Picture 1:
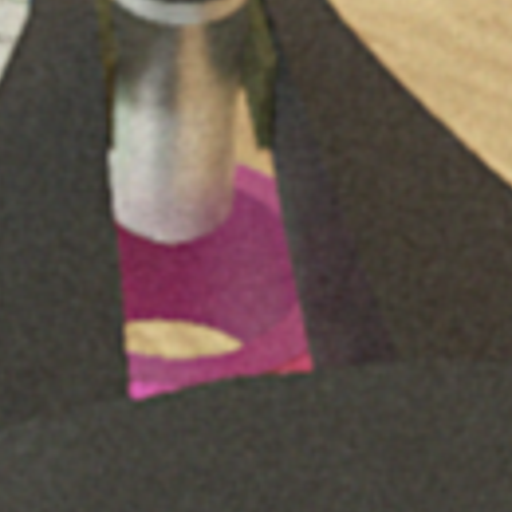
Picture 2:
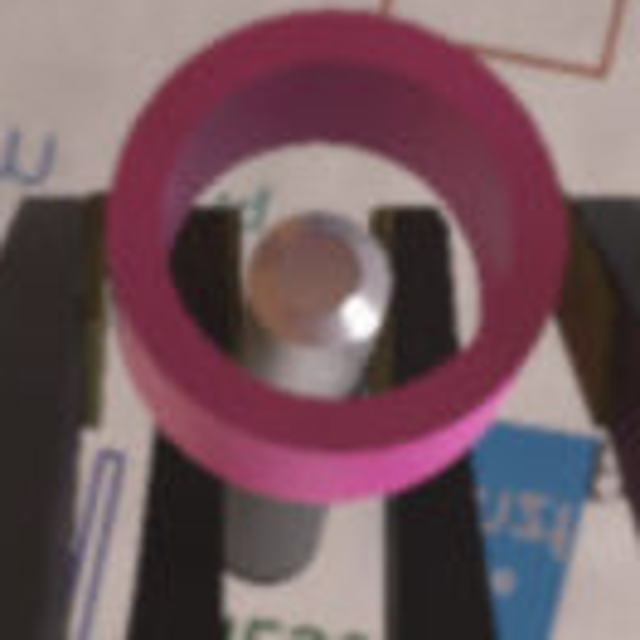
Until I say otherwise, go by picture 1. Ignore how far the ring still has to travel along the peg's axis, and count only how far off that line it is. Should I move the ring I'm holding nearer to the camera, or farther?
I should move it farther.

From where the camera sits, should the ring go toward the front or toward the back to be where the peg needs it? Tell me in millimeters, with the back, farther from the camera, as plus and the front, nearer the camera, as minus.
+2 mm
